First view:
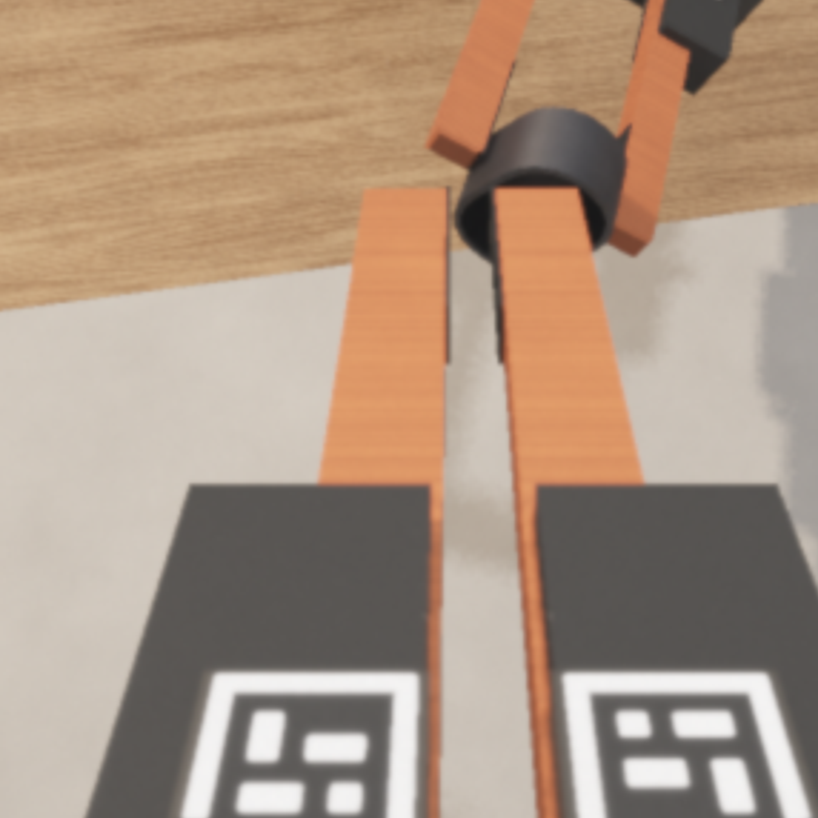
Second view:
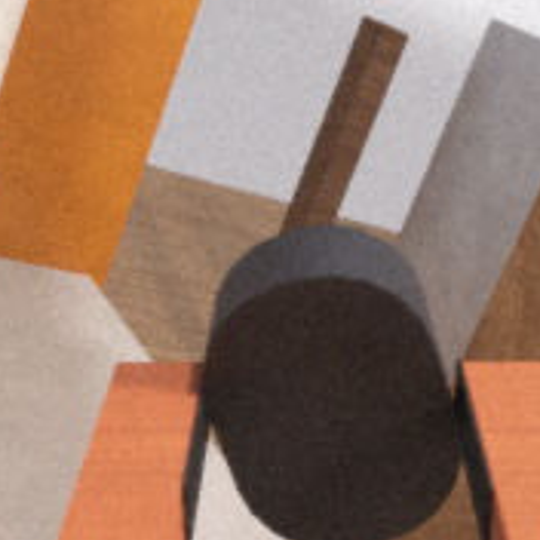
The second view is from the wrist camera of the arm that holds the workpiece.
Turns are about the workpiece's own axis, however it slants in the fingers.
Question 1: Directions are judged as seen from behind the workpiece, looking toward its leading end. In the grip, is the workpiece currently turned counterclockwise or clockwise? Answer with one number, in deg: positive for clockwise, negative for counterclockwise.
-17
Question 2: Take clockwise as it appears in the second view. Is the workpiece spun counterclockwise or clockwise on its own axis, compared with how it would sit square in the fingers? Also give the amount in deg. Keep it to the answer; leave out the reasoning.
counterclockwise, 17°
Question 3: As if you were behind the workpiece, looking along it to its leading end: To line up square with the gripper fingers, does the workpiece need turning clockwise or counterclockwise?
clockwise
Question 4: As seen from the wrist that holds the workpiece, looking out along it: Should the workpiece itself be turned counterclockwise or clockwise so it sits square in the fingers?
clockwise
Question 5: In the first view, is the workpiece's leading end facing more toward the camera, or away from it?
toward
